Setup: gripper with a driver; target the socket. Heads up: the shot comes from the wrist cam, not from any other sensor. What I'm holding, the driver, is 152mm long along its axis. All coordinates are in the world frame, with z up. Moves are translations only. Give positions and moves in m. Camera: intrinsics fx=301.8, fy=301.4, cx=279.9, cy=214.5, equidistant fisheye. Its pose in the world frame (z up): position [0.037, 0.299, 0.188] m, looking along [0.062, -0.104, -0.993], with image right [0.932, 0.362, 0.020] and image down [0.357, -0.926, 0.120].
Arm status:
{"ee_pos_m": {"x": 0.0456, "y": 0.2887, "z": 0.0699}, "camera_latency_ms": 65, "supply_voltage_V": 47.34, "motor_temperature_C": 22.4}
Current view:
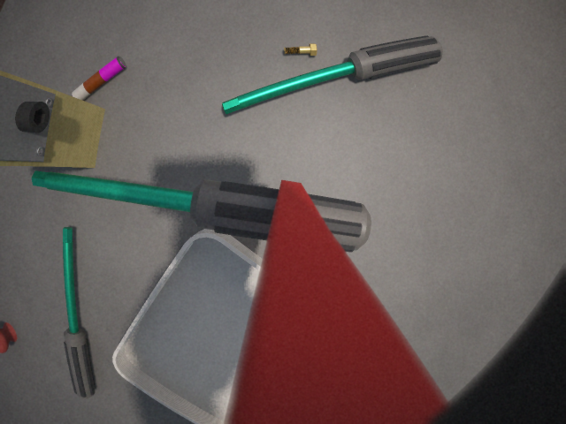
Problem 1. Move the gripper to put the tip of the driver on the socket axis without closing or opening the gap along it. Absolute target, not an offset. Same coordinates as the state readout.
{"x": 0.0402, "y": 0.3168, "z": 0.0733}
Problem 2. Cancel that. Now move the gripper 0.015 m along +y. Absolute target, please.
{"x": 0.0456, "y": 0.3037, "z": 0.0699}
